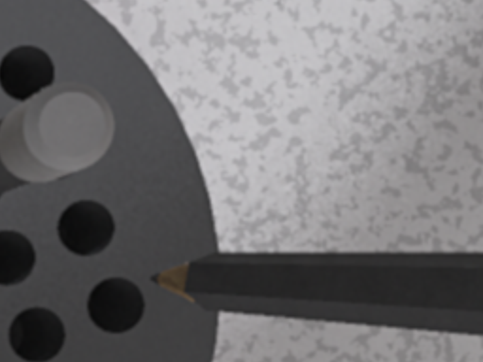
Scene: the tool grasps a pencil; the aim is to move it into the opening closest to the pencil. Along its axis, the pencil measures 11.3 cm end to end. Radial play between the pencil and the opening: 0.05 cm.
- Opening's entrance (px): (115, 305)
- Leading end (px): (152, 278)
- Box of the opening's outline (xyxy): [86, 276, 144, 333]
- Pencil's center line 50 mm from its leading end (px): (381, 289)
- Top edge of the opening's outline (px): (114, 276)
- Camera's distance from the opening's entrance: 20.8 cm
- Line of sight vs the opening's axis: 17°
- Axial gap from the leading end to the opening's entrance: 15.5 mm
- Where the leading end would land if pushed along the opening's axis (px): (115, 281)
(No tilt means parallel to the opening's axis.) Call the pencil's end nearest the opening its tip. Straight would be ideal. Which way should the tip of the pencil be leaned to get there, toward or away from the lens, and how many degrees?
Away from the lens, 5°
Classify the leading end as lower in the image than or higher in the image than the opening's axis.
Higher
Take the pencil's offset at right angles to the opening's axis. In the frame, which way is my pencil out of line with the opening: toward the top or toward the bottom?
top
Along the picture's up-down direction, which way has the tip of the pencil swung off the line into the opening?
Upward
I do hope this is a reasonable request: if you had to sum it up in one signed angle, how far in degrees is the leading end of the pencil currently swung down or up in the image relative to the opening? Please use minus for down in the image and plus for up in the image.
+3°
